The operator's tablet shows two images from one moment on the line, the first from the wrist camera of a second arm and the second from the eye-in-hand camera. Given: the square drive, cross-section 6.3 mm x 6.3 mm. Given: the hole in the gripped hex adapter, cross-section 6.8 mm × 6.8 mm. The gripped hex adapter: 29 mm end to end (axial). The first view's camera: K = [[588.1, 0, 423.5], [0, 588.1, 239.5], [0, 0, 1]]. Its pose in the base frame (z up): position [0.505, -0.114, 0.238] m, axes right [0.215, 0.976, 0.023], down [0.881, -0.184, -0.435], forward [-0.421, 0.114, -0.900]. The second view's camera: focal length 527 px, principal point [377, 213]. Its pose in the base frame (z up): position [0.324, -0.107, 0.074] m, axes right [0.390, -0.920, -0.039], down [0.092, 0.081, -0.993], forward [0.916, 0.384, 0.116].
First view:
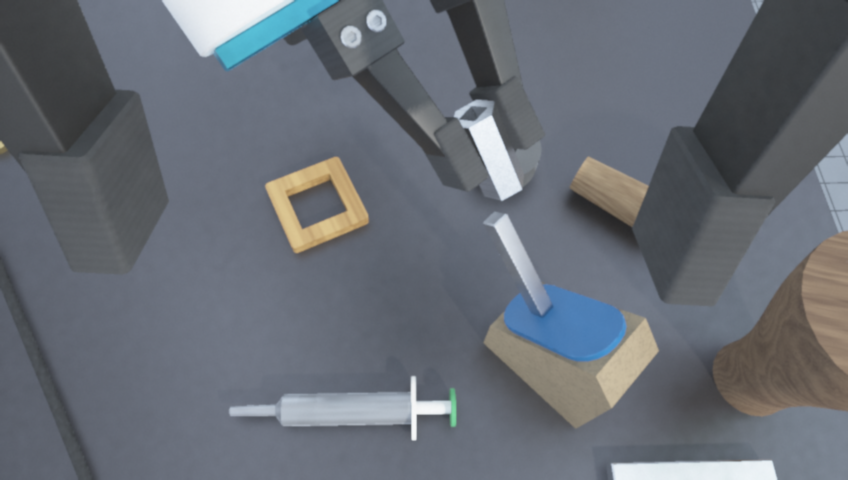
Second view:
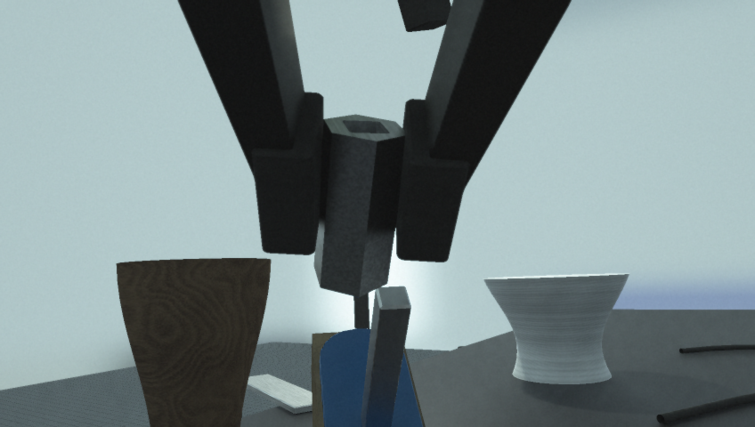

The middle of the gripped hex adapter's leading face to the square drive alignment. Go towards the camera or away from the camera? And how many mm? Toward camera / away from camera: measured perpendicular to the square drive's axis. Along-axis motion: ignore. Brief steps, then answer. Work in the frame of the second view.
The second view: leading end at [350, 276], square drive at [393, 295]
The first view: leading end at [504, 186], square drive at [494, 217]
Let g be the gap along the axis, d the offset away from the second view's camera, and s the offset to the right in the second view
s ≈ -8.7 mm
In the second view it looks 2.4 mm out along the axis: 0.73 g + 0.68 d + 0.04 s = 2.4
In the first view it looks 7.7 mm out along the axis: 0.87 g - 0.48 d - 0.15 s = 7.7
Solving: g = 6.0 mm, d = -2.4 mm
Final answer: Away, 2.4 mm

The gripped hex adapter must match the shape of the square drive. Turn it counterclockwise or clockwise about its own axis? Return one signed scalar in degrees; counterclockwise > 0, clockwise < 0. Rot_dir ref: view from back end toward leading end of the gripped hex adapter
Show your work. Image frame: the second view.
Across its leading end, its midline runs from [316, 277] to [382, 274]
Matched to the square drive, that would run from [316, 276] to [382, 276]
So it's rolled about 5° counterclockwise
Final answer: -5

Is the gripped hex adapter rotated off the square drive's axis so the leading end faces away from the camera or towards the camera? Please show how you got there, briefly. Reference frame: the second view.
If it were straight, the gripped hex adapter would be seen about 49° from end-on
It's seen about 57° from end-on
Its back end leans 57 - 49 = 8° away from the camera, so its leading end points towards the camera
Final answer: Towards

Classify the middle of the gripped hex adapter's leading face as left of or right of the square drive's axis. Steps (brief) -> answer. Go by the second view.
Leading end at [350, 276], square drive at [393, 295]
Gap along the axis ≈ 6.0 mm
Pushed straight on, it lands at [348, 299]
Its miss has a component of 44.4 px left
Scale that way ≈ 5.08 px/mm
Offset = 44.4 / 5.08 = 8.7 mm
Final answer: Left
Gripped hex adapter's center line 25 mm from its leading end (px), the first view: [477, 124]
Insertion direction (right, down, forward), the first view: [0.46, 0.75, 0.48]
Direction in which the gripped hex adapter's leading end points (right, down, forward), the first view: [0.40, 0.68, 0.61]
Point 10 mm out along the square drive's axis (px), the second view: [398, 256]
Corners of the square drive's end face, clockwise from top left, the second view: [377, 287], [403, 285], [409, 304], [382, 305]
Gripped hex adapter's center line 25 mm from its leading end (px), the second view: [363, 150]
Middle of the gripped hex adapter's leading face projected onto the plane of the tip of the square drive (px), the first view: [511, 200]

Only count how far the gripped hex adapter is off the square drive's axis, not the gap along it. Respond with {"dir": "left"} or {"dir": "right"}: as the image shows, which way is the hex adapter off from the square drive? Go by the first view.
{"dir": "right"}

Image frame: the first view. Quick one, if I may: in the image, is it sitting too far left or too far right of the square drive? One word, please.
right
